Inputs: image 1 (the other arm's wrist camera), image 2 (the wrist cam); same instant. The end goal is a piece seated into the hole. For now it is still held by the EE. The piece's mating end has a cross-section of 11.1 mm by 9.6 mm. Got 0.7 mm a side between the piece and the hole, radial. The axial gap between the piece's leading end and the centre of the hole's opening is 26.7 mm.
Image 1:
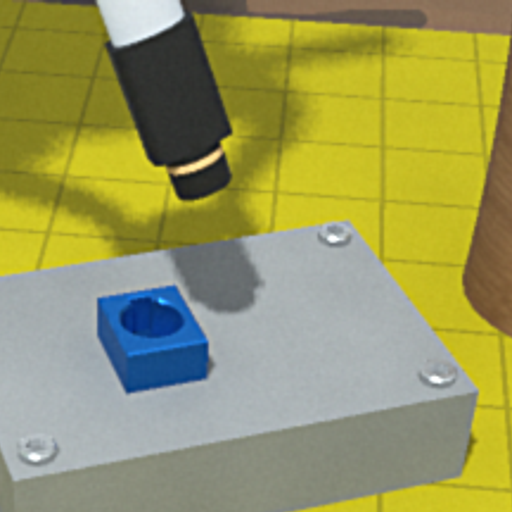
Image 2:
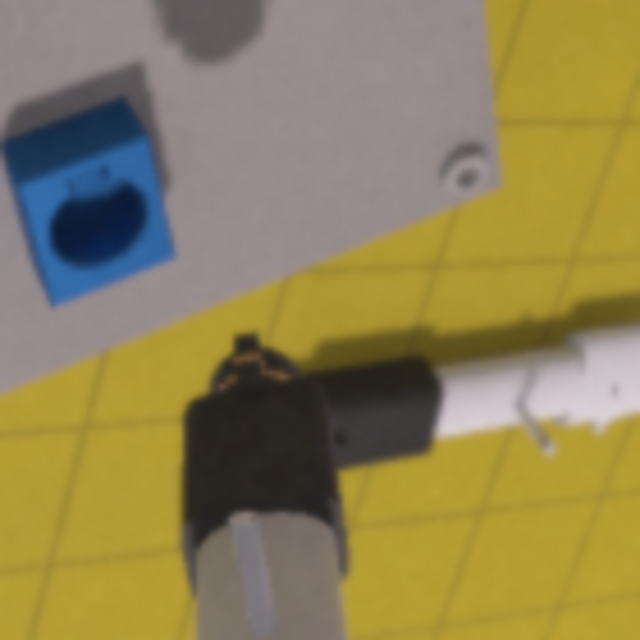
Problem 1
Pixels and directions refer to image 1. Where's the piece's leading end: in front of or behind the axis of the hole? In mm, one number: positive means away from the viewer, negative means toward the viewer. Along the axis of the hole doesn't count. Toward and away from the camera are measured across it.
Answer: -1.7
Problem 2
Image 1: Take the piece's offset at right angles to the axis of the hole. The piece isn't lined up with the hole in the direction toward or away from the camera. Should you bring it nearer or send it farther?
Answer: Farther
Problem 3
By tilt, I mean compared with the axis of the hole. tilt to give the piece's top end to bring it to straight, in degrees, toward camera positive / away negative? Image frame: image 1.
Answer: +10°
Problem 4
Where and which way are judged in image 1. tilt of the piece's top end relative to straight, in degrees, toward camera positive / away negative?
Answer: -10°
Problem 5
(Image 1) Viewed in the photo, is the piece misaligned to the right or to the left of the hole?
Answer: Right
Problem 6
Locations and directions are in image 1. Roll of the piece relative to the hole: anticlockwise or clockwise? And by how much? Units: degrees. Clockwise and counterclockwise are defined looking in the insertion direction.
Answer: 2° clockwise
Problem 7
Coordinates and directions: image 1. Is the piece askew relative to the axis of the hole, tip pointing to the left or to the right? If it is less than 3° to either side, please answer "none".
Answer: right
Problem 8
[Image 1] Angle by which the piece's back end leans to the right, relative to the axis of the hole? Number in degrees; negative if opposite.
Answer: -22
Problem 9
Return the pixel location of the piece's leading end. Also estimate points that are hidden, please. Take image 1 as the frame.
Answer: (204, 187)
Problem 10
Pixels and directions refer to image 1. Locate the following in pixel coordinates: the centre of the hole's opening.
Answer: (152, 317)
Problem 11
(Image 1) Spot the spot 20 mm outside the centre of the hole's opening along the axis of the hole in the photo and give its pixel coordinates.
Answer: (154, 216)
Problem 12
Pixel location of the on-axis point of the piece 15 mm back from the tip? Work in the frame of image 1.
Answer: (173, 99)
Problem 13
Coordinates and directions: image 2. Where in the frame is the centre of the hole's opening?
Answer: (100, 224)
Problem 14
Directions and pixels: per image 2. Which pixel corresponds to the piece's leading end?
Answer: (256, 388)
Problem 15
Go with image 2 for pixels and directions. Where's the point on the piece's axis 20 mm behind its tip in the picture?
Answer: (263, 508)
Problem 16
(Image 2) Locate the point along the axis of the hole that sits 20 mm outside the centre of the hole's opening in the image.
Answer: (160, 341)
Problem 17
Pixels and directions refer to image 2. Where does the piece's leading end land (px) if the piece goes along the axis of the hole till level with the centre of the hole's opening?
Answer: (166, 230)
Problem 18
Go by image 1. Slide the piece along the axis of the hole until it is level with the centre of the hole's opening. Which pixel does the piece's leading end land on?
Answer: (197, 325)
